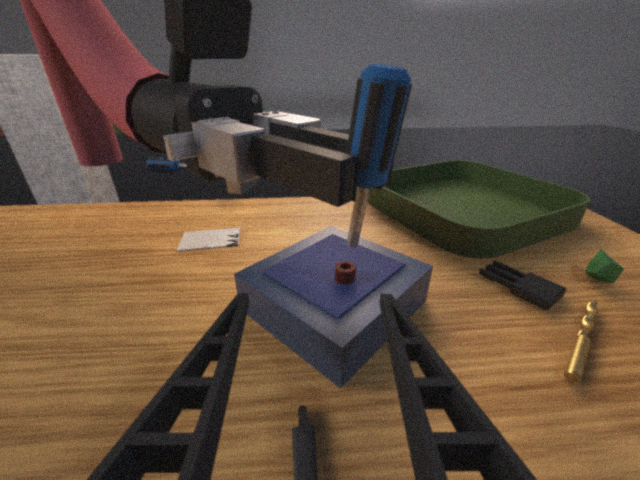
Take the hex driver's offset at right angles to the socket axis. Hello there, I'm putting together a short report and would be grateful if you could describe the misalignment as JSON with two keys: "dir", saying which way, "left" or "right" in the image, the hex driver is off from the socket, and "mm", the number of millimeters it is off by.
{"dir": "right", "mm": 3.1}
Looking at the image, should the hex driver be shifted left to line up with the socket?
Yes
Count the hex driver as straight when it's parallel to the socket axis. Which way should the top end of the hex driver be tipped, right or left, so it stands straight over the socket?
It should be tipped left.
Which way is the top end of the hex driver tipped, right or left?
It's tipped right.
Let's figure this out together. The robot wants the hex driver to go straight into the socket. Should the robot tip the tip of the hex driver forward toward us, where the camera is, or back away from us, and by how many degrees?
Forward toward us, 5 degrees.
